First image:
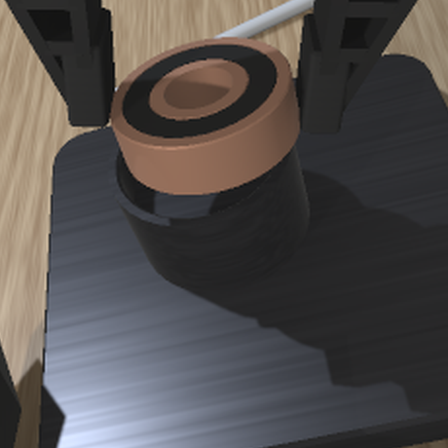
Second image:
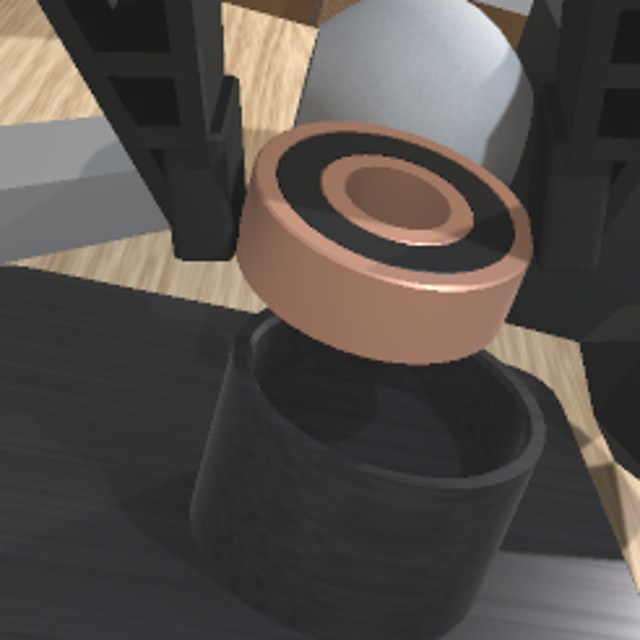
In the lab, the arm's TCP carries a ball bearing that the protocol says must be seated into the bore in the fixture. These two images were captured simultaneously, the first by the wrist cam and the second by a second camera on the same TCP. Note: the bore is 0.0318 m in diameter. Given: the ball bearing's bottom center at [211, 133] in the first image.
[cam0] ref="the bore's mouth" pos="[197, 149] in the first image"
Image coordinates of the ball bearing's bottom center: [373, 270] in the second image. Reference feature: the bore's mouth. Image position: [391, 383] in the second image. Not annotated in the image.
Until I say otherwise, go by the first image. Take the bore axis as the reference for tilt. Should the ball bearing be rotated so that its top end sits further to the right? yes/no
no
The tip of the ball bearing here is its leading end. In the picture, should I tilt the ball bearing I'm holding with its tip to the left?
No
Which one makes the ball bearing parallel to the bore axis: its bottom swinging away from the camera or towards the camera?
away
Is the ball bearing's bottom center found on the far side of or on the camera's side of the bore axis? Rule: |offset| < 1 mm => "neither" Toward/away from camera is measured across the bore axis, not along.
camera's side
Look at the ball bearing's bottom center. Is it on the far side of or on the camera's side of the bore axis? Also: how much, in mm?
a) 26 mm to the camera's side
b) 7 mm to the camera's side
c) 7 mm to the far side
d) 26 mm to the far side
b
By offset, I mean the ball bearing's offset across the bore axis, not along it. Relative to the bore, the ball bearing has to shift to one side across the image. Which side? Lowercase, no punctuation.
left
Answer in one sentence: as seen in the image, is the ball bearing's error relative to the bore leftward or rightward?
Its error is rightward.
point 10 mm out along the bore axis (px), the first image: [183, 112]
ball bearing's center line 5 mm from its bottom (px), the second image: [385, 234]
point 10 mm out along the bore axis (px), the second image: [418, 307]
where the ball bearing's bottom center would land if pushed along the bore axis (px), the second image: [349, 344]
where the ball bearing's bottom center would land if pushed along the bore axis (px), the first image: [224, 169]
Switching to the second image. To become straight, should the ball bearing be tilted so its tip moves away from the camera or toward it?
It should be tilted so its tip moves toward the camera.
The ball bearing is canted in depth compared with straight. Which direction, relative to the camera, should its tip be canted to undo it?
Toward the camera
